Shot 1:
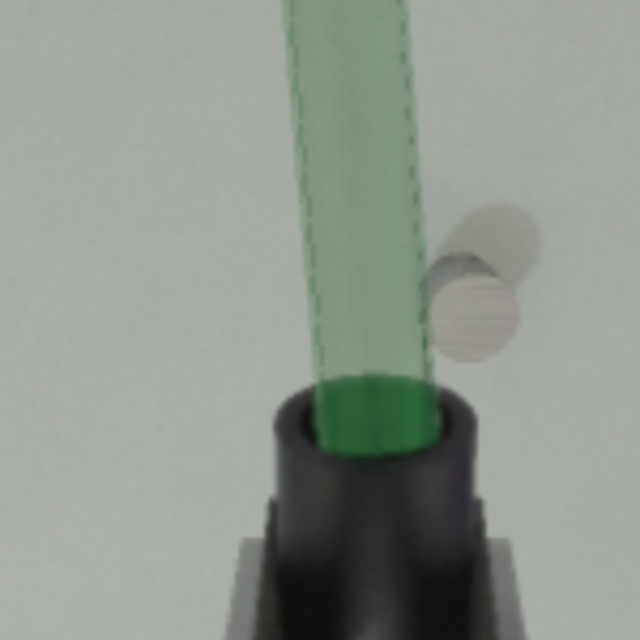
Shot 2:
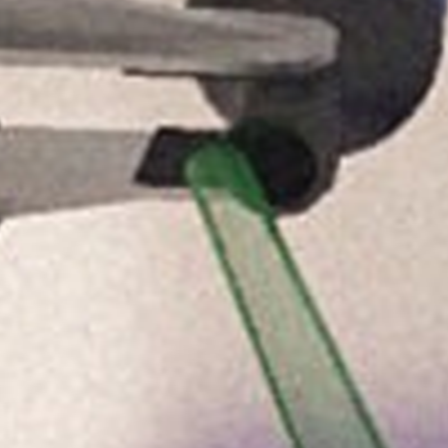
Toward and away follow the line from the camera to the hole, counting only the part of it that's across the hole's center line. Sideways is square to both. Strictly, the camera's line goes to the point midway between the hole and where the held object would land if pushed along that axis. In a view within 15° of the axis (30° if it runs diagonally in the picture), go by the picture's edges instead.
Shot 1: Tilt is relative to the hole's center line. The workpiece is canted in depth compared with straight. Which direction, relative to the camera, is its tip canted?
Toward the camera
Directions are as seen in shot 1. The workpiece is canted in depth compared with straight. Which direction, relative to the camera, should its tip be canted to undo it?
Away from the camera
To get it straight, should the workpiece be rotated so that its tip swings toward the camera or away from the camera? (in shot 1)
Away from the camera
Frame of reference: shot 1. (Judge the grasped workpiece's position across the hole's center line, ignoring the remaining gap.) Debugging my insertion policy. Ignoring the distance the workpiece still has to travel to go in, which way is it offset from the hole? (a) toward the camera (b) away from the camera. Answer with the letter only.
a
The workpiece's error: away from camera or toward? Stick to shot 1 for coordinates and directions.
Toward the camera.
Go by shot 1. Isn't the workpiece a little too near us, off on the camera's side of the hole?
Yes
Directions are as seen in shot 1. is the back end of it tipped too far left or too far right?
left
